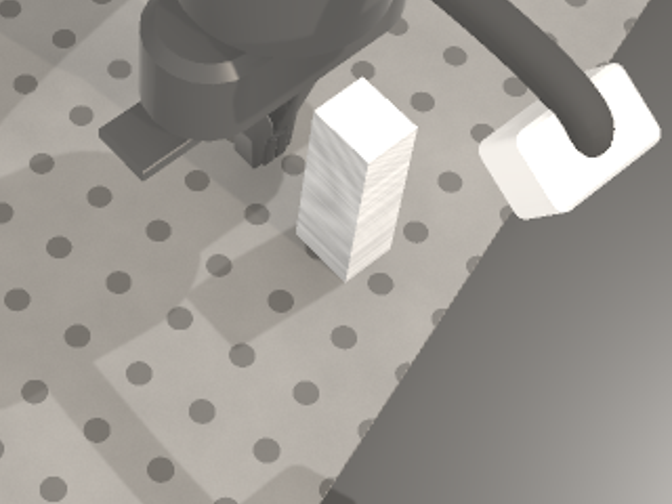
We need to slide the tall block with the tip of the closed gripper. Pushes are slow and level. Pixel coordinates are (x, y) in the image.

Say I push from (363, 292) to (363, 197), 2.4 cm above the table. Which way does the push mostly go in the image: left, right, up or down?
up

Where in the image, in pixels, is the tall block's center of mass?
(353, 182)

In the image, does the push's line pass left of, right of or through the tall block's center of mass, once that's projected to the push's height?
Right of it

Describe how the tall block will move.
It slides, and turns counterclockwise by about 40° (seen from above).
